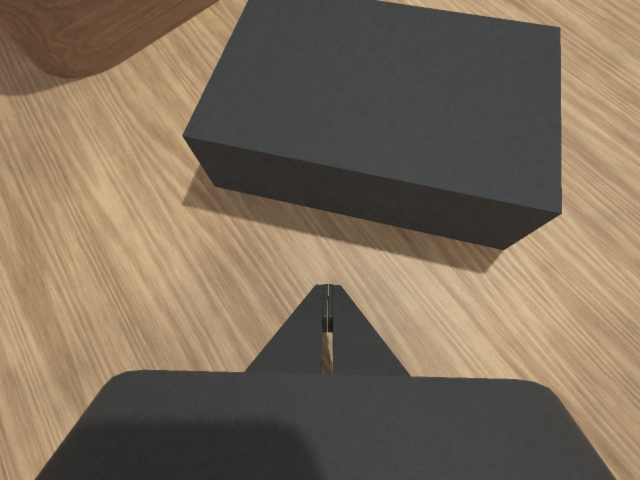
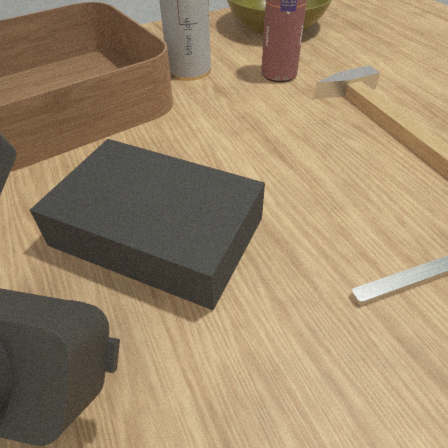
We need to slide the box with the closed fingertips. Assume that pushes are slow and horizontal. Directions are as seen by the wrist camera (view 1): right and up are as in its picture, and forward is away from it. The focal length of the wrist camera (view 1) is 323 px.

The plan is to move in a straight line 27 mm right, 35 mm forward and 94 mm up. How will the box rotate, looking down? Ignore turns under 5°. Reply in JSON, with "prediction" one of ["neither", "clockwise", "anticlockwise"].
{"prediction": "neither"}

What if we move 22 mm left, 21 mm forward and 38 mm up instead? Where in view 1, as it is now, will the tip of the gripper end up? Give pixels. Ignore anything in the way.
(285, 212)

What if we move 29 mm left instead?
(265, 291)

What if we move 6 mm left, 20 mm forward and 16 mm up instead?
(314, 255)

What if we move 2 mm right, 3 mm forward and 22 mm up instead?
(332, 242)

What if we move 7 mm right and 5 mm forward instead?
(342, 289)

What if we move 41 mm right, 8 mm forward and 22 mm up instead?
(412, 242)
